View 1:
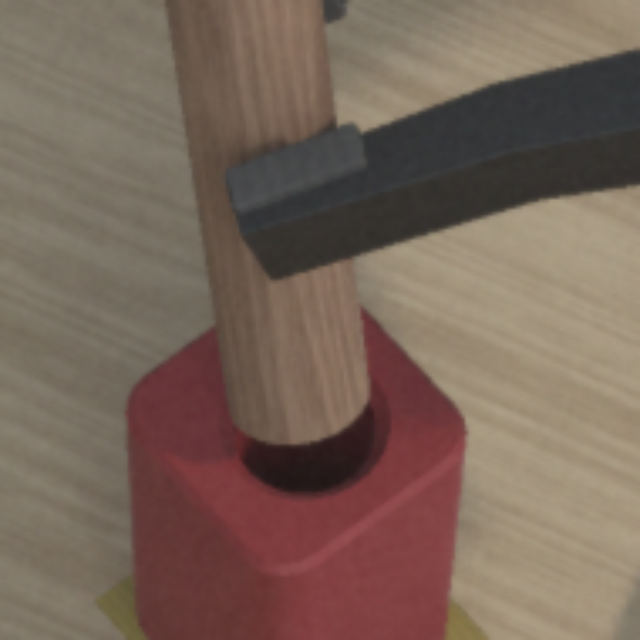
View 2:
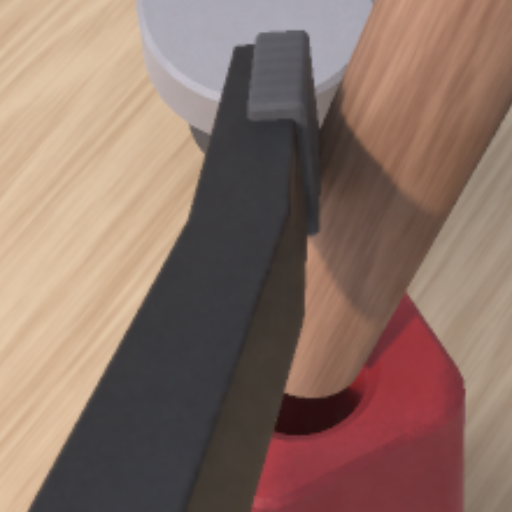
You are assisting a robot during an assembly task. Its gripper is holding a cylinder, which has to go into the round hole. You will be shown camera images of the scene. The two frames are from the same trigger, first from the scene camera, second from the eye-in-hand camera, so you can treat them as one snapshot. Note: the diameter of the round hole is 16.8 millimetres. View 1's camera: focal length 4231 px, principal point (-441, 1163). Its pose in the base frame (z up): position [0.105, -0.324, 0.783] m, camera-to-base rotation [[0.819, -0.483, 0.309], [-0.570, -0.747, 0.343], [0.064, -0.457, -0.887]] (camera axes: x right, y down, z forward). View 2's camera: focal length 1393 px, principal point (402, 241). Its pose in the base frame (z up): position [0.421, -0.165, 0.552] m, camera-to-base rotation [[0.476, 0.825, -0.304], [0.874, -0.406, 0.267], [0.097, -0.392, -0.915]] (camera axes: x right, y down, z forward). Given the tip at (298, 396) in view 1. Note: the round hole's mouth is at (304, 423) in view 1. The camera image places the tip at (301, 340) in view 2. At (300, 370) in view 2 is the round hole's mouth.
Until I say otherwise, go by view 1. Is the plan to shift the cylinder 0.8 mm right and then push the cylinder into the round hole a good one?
No. Swing the cylinder's rear end 7 degrees right and 20 degrees closer to the camera, pivoting on its tip. Then make that move, and guide it straight in.
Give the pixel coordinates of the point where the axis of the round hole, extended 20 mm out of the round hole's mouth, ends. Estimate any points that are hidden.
(307, 340)
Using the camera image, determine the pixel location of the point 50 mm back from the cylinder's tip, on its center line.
(250, 50)
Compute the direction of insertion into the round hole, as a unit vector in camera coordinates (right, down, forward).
[0.15, 0.32, 0.94]
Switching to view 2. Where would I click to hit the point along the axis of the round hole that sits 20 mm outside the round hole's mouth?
(285, 280)
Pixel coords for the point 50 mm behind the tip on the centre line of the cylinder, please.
(442, 57)
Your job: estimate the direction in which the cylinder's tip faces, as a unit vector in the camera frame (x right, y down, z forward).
[-0.33, 0.61, 0.72]
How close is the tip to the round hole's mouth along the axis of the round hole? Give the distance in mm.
5.9 mm
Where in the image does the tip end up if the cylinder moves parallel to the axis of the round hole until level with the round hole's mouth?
(305, 365)
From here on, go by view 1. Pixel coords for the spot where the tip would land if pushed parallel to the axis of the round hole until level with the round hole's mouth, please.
(297, 420)
